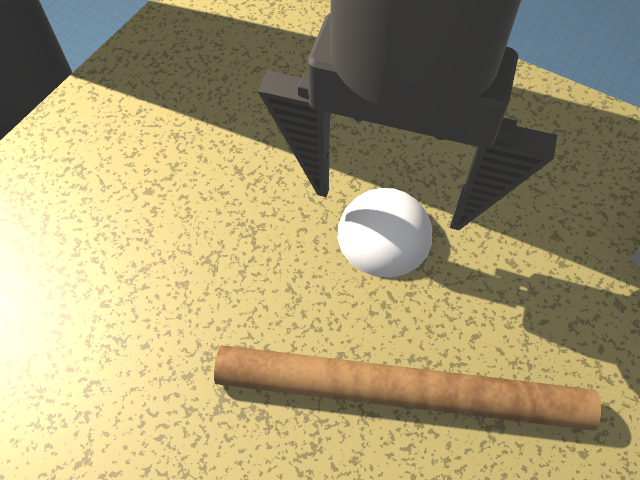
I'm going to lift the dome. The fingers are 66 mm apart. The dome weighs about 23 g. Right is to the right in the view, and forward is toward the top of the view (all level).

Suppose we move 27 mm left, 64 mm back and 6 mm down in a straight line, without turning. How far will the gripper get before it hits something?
All the way
